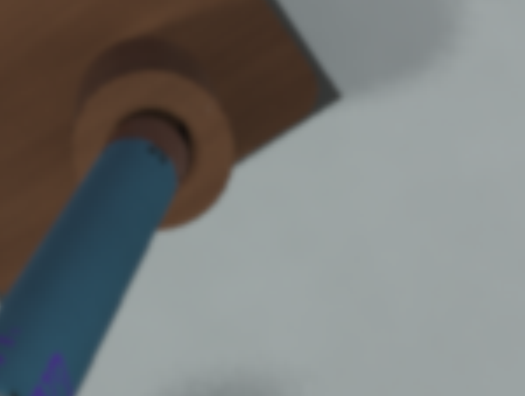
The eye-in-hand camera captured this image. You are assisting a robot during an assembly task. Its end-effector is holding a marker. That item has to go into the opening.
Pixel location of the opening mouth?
x=152, y=151
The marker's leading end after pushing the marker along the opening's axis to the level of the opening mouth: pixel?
x=144, y=123
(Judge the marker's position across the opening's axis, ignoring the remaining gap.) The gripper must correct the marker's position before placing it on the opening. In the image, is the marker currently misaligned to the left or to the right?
To the left
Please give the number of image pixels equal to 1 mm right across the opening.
5.6
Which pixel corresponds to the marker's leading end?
x=148, y=154
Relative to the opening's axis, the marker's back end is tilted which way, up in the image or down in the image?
down
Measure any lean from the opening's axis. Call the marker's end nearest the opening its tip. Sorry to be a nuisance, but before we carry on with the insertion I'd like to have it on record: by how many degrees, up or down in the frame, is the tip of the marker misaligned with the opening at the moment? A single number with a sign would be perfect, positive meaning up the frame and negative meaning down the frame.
+6.5°
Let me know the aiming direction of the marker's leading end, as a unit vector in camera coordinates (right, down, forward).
[0.29, -0.17, 0.94]
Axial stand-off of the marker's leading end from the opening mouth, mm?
Unclear from nearly end-on: probably 6 to 38 mm. A side view would settle it.
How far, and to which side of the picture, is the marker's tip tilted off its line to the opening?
11.2° to the right
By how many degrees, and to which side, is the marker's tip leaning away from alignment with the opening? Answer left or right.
11.2 degrees, right
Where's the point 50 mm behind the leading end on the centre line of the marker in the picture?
x=85, y=264
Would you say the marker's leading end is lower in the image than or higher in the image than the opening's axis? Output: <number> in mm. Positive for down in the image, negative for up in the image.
-5.0
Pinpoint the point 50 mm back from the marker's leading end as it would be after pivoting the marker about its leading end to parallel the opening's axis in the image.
x=158, y=227
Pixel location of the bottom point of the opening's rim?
x=152, y=193
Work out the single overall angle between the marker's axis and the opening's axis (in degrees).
13.0 deg
